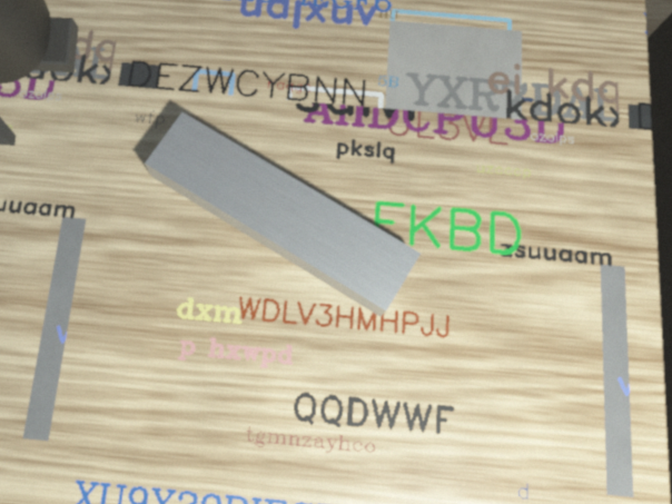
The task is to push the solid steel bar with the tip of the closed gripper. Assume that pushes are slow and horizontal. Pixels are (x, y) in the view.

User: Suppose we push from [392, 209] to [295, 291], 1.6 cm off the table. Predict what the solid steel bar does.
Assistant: It slides, and turns clockwise by about 35° (seen from above).
